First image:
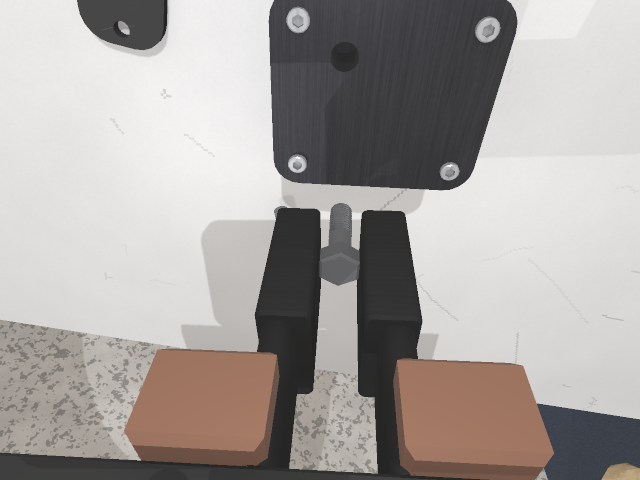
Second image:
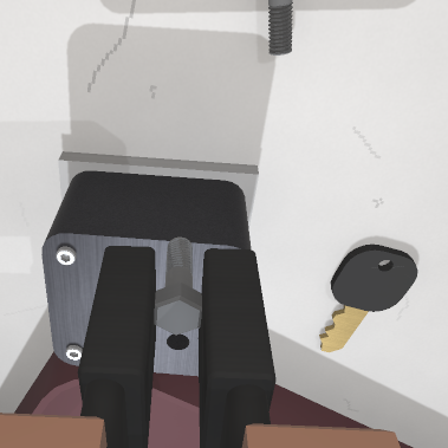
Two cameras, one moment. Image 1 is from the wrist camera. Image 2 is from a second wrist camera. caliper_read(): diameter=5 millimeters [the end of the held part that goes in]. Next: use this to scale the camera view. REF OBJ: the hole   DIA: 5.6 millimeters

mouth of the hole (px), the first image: (344, 57)
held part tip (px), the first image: (341, 211)
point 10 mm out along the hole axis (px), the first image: (345, 75)
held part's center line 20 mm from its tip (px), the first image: (339, 271)
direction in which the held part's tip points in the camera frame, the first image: [0.06, -0.64, 0.77]
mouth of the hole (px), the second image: (177, 342)
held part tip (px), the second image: (180, 246)
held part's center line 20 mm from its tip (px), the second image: (177, 318)
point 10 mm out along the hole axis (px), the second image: (176, 373)
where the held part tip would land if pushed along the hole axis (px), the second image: (181, 229)
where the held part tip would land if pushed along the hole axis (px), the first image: (340, 195)
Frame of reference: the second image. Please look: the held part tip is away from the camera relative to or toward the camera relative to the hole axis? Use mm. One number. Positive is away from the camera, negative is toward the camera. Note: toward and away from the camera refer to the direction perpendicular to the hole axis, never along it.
-32
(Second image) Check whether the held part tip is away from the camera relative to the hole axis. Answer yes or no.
no
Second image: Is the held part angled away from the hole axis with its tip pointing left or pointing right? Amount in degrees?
left, 1.3°
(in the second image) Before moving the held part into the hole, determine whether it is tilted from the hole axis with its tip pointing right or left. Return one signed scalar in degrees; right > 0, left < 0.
-1.3
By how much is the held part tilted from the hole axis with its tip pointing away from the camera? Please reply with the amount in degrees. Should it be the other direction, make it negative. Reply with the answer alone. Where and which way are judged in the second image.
-0.7
